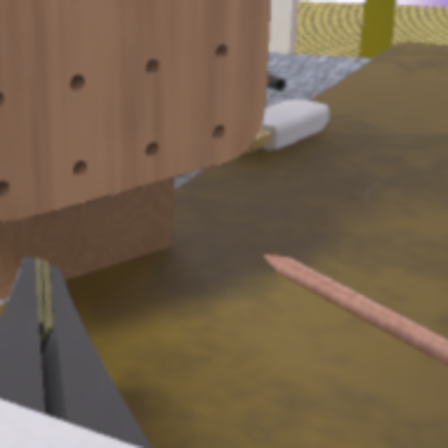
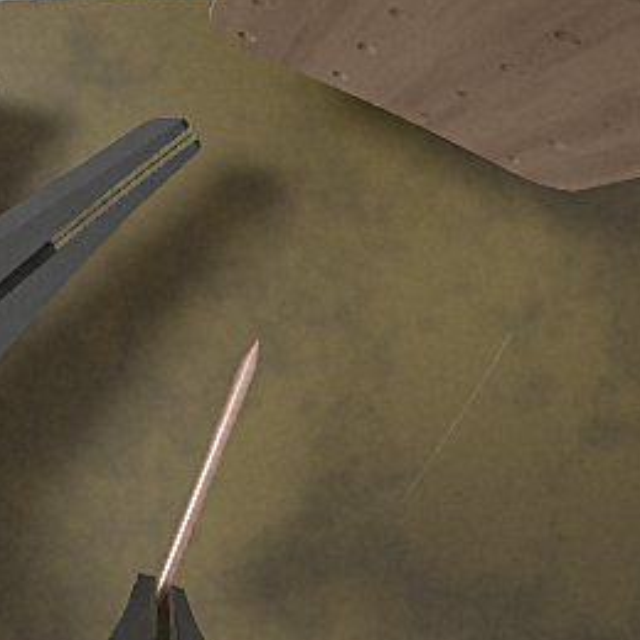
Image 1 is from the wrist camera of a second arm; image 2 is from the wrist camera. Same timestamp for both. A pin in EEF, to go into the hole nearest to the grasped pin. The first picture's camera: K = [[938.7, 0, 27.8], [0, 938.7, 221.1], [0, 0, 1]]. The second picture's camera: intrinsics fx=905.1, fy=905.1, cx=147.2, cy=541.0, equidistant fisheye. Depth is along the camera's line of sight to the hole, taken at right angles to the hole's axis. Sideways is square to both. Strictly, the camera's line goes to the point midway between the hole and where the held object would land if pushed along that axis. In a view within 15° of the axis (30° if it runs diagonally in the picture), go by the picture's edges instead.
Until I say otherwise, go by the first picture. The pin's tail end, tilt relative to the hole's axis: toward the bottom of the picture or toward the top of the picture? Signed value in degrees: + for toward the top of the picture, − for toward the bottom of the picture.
0
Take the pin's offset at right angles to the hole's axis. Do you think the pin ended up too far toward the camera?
No
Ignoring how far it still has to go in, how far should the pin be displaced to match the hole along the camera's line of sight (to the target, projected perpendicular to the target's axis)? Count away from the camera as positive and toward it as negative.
-2.7 mm
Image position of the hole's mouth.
[80, 168]
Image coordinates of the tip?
[264, 255]
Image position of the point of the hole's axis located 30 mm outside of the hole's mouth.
[166, 216]
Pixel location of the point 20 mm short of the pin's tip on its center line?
[357, 305]
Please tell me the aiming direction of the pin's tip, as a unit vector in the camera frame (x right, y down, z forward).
[-0.49, -0.34, 0.80]
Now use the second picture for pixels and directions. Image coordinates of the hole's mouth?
[340, 75]
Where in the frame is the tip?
[258, 340]
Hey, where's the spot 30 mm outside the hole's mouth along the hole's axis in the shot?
[285, 219]
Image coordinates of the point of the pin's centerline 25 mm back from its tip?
[208, 467]
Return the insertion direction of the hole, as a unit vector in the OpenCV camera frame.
[0.35, -0.91, -0.22]
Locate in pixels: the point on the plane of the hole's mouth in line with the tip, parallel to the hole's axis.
[357, 83]
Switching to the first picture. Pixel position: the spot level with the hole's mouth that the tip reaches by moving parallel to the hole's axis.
[93, 164]
